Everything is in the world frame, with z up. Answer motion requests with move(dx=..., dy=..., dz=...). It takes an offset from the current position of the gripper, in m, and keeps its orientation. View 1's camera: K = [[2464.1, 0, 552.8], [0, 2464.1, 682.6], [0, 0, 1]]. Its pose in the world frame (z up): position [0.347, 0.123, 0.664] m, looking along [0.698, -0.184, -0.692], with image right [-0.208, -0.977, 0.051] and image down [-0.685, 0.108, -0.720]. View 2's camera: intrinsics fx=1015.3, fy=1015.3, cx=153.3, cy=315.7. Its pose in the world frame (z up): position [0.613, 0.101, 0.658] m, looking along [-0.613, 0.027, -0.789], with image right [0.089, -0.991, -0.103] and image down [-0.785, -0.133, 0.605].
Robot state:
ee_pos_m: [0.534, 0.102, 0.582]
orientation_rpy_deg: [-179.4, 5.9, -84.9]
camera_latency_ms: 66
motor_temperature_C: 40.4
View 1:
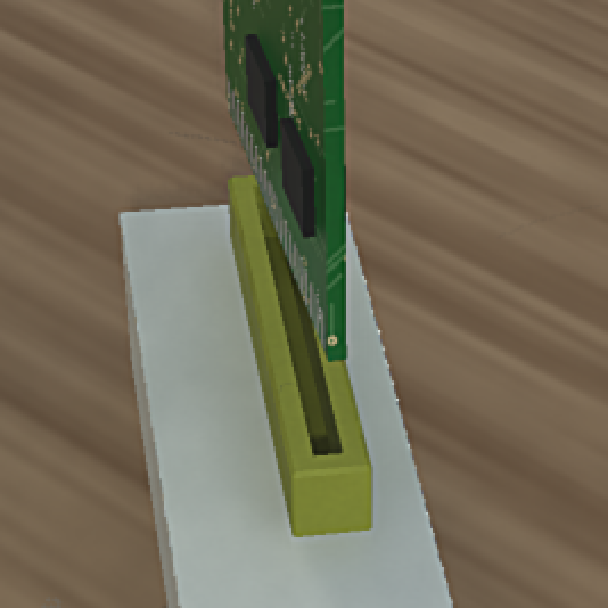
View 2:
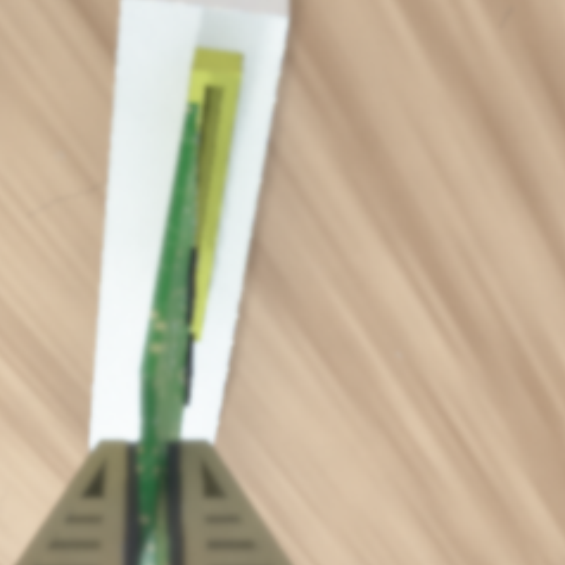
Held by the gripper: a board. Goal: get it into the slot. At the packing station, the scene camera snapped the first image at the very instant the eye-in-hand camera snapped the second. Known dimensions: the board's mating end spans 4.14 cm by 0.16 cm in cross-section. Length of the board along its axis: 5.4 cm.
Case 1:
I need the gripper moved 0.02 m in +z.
move(dx=0.000, dy=0.000, dz=0.020)
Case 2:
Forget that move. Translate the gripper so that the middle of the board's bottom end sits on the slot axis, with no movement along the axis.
move(dx=-0.002, dy=-0.001, dz=0.000)
